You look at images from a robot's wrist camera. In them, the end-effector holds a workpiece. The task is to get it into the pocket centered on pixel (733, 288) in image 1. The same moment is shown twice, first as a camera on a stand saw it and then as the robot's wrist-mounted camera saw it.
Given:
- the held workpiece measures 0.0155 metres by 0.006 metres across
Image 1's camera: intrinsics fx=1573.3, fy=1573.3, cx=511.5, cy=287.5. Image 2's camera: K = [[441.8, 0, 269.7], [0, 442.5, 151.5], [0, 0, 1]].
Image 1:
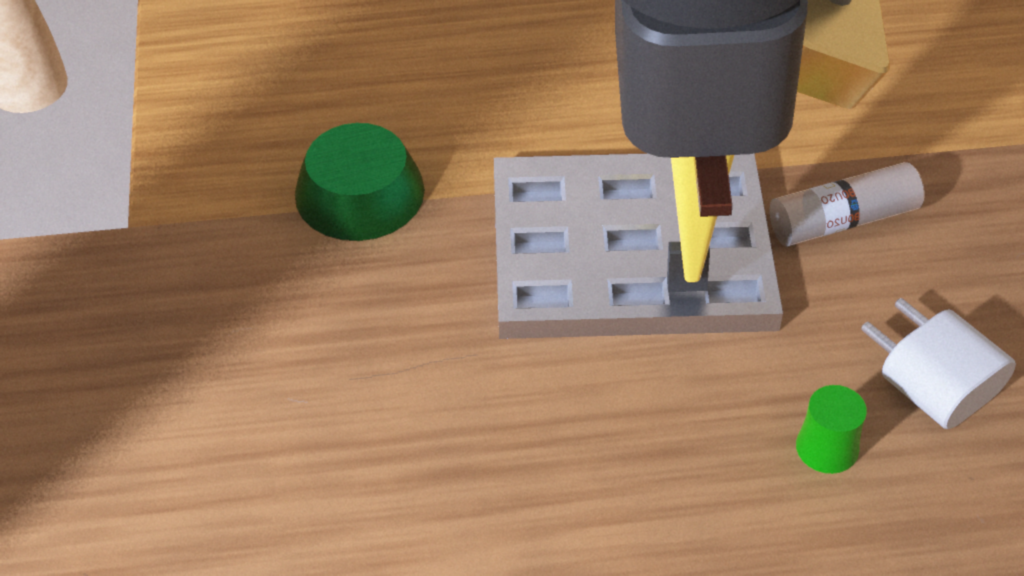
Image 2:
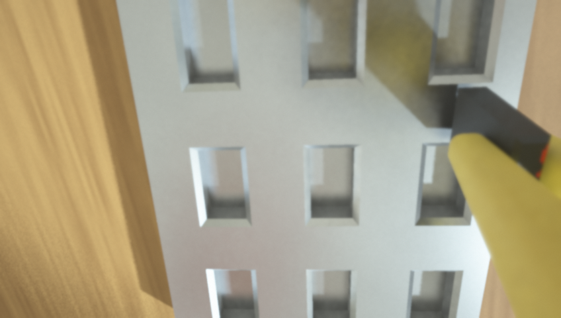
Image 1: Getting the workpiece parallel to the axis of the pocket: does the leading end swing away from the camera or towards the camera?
Towards

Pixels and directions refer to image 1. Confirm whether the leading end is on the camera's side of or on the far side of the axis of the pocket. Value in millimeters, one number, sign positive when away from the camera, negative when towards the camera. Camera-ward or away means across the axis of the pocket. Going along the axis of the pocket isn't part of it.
-5.0

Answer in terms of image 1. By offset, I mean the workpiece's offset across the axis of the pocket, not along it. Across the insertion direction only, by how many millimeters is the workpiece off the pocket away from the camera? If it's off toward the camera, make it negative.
-5.0 mm

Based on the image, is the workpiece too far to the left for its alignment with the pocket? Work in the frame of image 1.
Yes

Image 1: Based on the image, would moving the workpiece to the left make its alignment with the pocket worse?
Yes

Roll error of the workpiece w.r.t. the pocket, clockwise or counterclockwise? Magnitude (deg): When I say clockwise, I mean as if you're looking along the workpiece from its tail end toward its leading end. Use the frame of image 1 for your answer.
1 deg clockwise

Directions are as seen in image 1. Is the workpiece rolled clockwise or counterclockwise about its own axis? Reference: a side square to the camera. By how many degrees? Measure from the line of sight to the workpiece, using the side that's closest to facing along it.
7 deg counterclockwise

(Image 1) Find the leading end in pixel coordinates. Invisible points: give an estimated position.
[686, 286]

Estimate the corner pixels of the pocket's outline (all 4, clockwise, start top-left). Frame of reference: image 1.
[706, 278], [757, 277], [761, 298], [709, 300]

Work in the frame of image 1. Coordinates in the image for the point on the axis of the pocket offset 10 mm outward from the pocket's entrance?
[736, 272]

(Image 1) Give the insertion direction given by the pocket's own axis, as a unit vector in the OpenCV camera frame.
[0.01, 0.64, 0.77]

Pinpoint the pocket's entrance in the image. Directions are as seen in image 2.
[466, 29]

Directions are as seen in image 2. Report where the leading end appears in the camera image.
[465, 118]

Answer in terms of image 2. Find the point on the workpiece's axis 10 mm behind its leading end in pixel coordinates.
[483, 137]

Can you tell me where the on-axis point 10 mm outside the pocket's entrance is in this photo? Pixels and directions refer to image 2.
[484, 38]

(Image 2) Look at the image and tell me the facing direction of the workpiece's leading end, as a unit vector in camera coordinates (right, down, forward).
[0.00, -0.45, 0.89]

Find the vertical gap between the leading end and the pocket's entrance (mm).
3.1

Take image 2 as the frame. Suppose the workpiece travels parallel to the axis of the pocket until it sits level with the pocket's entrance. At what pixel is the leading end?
[460, 113]

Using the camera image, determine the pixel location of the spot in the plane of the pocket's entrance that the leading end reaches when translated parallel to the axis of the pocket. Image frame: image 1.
[686, 291]

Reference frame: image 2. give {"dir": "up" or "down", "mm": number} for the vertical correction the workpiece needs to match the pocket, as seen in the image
{"dir": "up", "mm": 19.0}

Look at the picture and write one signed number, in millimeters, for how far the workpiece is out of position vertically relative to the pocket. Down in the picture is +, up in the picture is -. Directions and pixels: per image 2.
+19.0 mm
